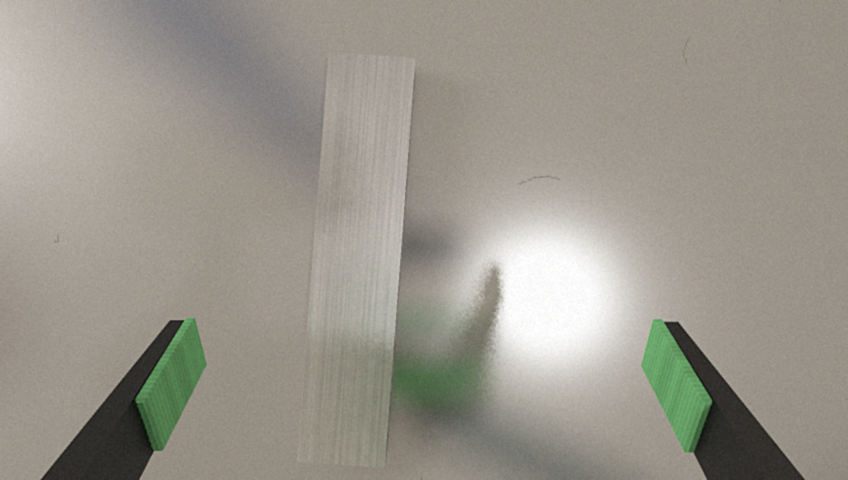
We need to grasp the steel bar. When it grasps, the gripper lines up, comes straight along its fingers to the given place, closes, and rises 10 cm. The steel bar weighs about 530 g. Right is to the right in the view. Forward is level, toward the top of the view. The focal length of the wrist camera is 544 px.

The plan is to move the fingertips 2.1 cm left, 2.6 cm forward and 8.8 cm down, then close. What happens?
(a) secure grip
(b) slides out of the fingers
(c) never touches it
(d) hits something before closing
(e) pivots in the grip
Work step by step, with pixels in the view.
Open fingertips: (239, 234) and (498, 235)
Their height above the table: 0.9 cm
Way in: clear.
The fingers overlap it by 0.9 cm from their tips.
Width at the pads: 3.4 cm
Once gripped, the pads press on it head-on.
Weight: about 530 g
Center of mass: (358, 258)
The pads can hold that.
Answer: a

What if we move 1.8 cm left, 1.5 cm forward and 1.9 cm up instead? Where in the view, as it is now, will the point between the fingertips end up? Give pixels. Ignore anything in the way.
(331, 280)

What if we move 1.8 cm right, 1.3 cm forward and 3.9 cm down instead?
(485, 276)

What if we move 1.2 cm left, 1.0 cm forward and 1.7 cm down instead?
(376, 292)

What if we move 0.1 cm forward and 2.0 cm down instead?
(424, 323)
